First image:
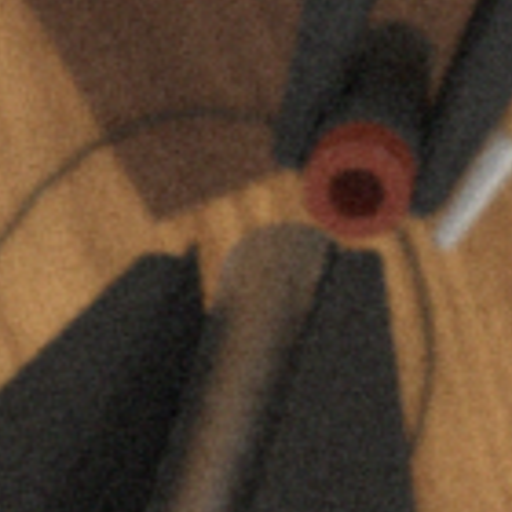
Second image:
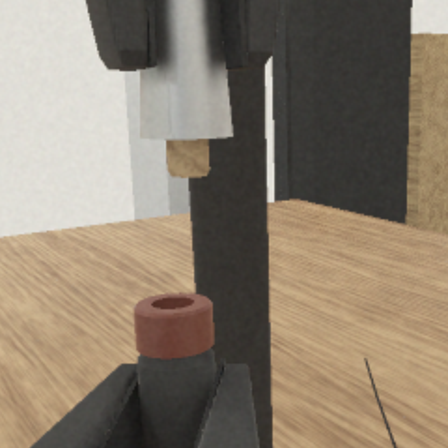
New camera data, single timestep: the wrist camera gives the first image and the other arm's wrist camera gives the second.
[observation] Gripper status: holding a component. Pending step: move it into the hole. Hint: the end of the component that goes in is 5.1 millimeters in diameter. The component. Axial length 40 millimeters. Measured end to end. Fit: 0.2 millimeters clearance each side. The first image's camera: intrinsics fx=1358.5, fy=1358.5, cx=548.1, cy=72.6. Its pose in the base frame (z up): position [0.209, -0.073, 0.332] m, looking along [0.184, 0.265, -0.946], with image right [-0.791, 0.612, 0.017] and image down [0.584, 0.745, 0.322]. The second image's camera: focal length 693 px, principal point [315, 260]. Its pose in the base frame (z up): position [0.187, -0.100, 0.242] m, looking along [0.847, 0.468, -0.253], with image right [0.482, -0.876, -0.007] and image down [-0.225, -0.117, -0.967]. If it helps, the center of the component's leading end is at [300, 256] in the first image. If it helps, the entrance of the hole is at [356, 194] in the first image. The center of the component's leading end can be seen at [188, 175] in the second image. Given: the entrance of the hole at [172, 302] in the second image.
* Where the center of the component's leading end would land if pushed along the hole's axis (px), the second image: [195, 304]
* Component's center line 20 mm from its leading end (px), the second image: [179, 3]
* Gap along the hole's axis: 16.6 mm
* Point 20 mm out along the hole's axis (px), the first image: [326, 299]
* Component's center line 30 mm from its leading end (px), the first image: [223, 484]
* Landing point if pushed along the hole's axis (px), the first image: [328, 174]
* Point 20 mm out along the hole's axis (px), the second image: [163, 147]
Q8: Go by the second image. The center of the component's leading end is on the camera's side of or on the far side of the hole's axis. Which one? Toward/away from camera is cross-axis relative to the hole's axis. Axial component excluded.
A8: Camera's side
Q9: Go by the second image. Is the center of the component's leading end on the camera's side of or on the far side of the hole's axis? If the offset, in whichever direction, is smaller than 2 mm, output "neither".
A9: neither
